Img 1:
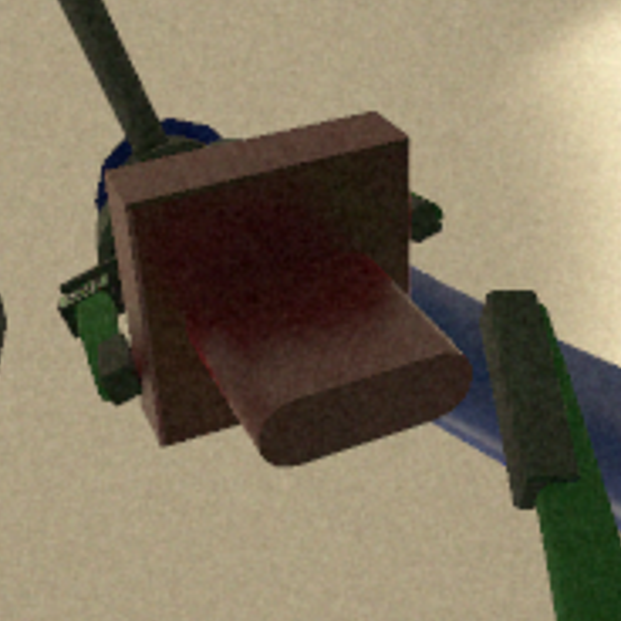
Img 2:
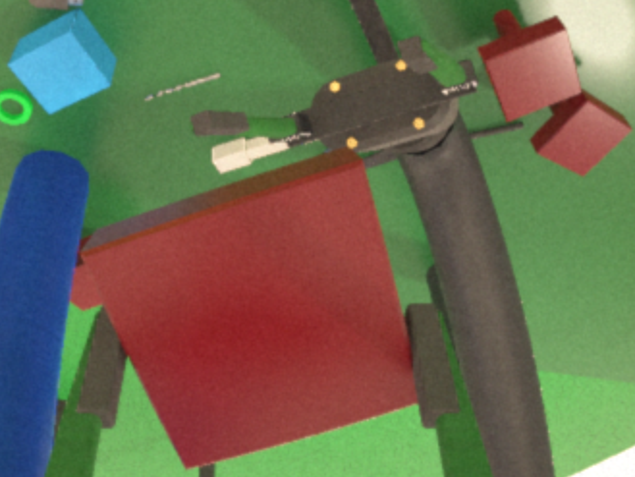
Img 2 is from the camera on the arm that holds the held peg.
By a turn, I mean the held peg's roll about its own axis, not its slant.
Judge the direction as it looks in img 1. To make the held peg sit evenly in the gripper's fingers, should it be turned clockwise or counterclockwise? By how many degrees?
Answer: Counterclockwise, 18°

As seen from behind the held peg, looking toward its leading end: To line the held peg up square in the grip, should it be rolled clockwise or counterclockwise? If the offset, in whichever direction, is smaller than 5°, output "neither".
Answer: Clockwise

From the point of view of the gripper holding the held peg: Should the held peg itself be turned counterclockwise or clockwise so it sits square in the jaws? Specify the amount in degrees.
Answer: Clockwise, 18°

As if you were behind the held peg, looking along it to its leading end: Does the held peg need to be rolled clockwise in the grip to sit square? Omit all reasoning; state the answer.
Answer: Yes
